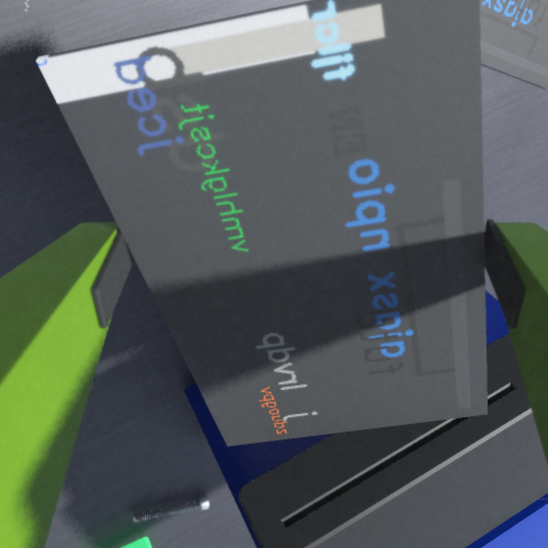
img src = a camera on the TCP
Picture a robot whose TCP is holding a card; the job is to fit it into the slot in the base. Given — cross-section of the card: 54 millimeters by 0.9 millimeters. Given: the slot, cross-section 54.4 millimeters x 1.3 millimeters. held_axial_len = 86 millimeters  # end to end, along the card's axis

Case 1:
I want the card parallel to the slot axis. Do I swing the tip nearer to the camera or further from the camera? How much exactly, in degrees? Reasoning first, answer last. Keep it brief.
Tip at (354, 429)
50 mm back along its center line: (307, 244)
If it were straight, that would be at (307, 244)
The difference has a component of 0.0 px further from the camera
At about 3.99 px/mm, that's 0.0 / 3.99 = 0.0 mm
Its back end leans asin(0.0 / 50) = 0° that way
=> 0°
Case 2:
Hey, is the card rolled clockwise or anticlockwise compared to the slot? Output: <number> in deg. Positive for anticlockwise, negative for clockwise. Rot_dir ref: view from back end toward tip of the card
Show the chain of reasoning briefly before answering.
Across its tip, its midline runs from (234, 444) to (480, 413)
Matched to the slot, that would run from (243, 493) to (455, 370)
So it's rolled about 27° clockwise
=> -27
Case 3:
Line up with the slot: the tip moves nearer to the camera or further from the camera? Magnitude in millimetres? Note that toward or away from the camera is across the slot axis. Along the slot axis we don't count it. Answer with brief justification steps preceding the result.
Tip at (354, 429), slot at (404, 451)
Gap along the axis ≈ 1.6 mm
Pushed straight in, it lands at (355, 433)
Its miss has a component of 26.9 px further from the camera
Scale that way ≈ 4.29 px/mm
Offset = 26.9 / 4.29 = 6.3 mm
=> 6.3 mm nearer
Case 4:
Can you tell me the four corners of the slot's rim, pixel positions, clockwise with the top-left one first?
(287, 518), (506, 386), (510, 390), (290, 523)
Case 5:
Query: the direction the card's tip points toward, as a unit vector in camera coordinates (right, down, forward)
[0.19, 0.75, 0.64]
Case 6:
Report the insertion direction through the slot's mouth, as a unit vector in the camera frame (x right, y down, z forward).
[0.19, 0.75, 0.64]
